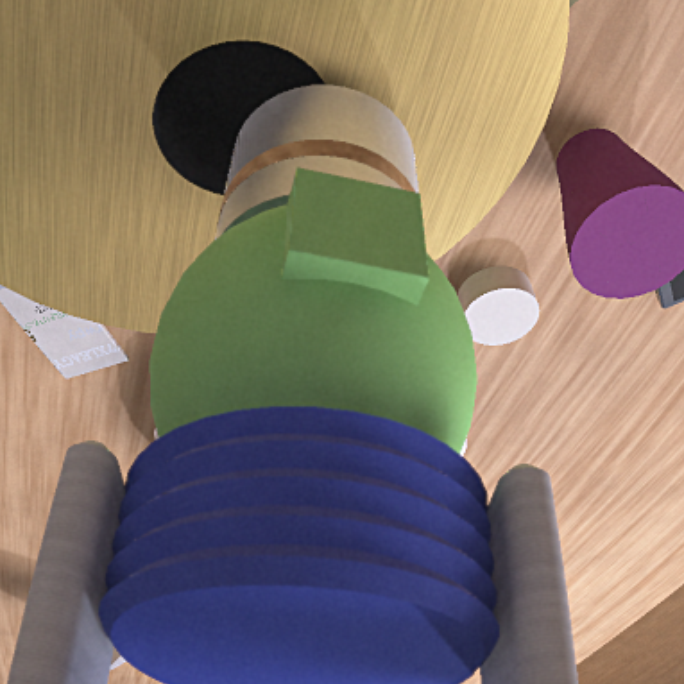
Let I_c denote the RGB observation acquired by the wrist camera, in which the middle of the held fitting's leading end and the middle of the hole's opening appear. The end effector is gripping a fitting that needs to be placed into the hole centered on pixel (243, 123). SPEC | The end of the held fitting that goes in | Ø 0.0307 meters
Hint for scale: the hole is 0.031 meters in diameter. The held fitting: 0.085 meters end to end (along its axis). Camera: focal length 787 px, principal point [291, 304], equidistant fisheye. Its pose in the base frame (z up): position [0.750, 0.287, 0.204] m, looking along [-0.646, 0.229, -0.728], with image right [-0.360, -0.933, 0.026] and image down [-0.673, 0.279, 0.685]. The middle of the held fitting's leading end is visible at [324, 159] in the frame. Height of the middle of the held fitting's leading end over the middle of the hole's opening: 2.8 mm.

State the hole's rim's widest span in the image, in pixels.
182
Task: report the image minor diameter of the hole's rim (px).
156
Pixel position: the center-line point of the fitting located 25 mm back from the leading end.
[319, 255]
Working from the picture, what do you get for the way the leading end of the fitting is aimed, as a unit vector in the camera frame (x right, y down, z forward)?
[0.06, -0.70, 0.71]
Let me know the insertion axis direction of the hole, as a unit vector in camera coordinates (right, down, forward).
[-0.03, -0.69, 0.73]
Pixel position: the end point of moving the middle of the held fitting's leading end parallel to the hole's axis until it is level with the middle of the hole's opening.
[323, 151]
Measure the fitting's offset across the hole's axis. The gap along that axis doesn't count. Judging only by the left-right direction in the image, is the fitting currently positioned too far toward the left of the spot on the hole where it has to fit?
No
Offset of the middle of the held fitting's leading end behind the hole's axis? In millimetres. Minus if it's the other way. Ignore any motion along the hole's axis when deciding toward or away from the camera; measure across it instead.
+6.1
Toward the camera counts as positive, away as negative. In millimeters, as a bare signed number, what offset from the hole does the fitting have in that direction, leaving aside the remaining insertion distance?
-6.1
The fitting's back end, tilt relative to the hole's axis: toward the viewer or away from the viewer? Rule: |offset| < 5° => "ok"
ok
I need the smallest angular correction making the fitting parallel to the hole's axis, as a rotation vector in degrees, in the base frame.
[5, -1, 0]
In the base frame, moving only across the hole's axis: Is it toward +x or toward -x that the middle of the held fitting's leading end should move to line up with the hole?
+x
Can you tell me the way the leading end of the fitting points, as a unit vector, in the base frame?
[-0.01, -0.09, -1.00]
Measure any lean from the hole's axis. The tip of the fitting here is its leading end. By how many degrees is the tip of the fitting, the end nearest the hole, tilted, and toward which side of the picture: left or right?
5° to the right
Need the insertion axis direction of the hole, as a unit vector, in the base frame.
[0.00, 0.00, -1.00]
